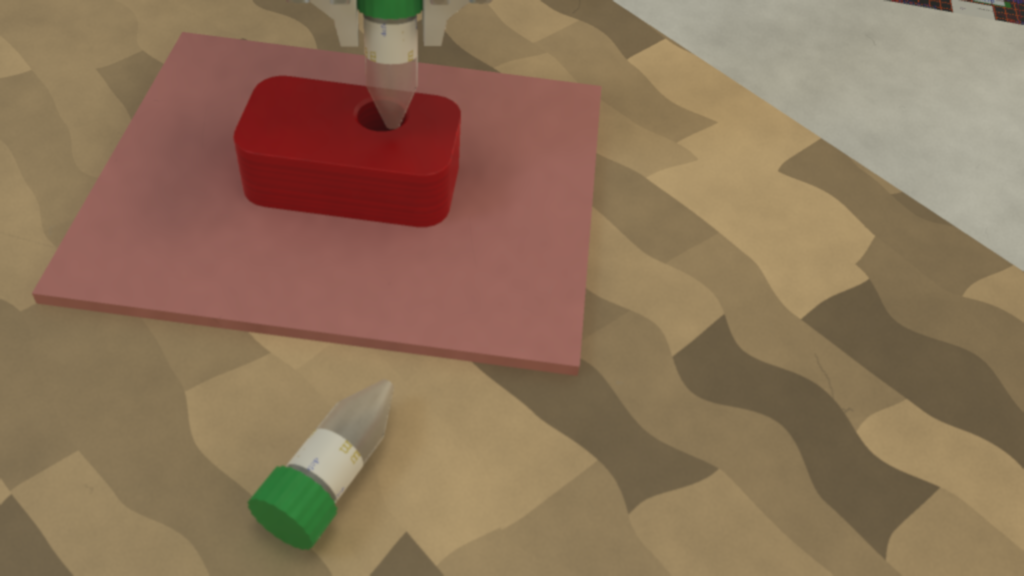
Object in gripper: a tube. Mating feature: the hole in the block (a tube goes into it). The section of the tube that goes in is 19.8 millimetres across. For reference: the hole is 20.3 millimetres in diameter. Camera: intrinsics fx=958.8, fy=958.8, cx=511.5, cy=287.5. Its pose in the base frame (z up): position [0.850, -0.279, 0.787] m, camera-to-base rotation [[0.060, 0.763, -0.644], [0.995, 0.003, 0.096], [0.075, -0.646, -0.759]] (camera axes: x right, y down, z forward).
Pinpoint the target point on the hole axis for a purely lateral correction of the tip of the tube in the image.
(381, 103)

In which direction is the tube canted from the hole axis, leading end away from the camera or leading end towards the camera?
Towards

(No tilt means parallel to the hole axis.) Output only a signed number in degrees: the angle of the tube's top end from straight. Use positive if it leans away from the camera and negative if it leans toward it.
14

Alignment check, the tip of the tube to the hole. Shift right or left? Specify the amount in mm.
Left, 4 mm

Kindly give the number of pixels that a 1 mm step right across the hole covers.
2.4

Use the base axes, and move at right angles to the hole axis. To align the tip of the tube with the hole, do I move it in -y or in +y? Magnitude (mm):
-y, 5 mm

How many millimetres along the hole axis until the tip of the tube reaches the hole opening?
5 mm

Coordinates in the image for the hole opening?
(381, 113)

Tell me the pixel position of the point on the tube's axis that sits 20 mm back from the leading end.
(391, 79)

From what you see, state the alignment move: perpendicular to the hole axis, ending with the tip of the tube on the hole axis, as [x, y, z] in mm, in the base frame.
[-14.0, -4.9, 0.0]

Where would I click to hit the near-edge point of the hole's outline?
(382, 129)

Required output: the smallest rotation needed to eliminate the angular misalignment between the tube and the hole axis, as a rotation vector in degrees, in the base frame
[0, 14, 0]

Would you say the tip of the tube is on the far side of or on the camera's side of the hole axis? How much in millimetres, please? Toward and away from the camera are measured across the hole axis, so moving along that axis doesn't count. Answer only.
Camera's side, 14 mm

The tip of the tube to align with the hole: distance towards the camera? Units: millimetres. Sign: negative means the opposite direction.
-14

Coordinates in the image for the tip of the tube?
(392, 126)

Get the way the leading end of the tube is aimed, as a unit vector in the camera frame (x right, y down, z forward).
[-0.05, 0.81, 0.59]

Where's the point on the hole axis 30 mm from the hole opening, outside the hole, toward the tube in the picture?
(379, 52)

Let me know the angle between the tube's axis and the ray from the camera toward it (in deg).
63 degrees

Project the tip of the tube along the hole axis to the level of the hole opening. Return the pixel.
(393, 135)
